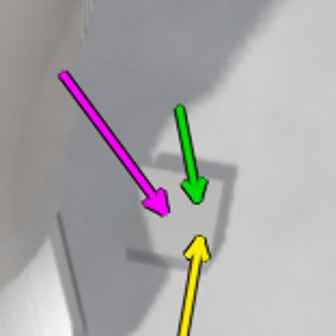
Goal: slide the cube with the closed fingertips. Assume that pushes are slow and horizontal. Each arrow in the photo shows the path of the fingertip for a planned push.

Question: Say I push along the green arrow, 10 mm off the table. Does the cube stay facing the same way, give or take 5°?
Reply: No.
